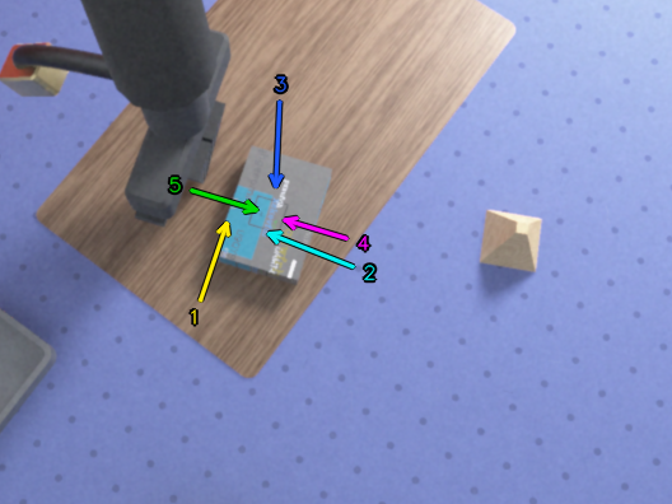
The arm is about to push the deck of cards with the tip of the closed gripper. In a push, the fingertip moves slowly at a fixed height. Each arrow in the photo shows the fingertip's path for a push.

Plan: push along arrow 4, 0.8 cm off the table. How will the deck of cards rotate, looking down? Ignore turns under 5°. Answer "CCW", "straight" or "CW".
straight
